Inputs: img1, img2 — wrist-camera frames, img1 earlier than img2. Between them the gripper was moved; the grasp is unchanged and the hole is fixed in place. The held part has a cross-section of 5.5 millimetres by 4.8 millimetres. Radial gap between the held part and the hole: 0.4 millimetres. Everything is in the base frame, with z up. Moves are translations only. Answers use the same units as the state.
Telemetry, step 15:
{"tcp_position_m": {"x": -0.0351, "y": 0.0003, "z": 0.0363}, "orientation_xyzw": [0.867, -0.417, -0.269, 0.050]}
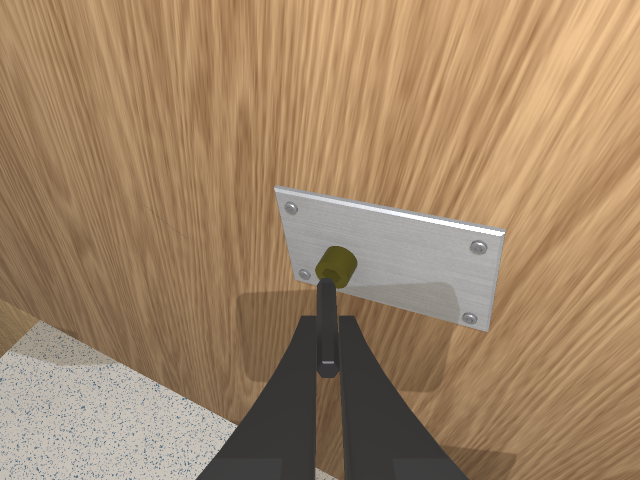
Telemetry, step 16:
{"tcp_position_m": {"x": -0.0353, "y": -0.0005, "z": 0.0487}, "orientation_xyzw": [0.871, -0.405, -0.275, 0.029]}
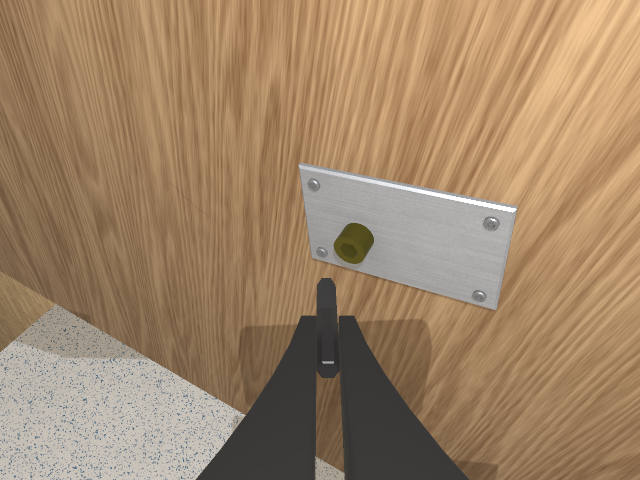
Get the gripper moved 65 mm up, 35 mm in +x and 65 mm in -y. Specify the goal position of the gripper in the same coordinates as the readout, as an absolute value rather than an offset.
{"x": -0.0003, "y": -0.0655, "z": 0.1137}
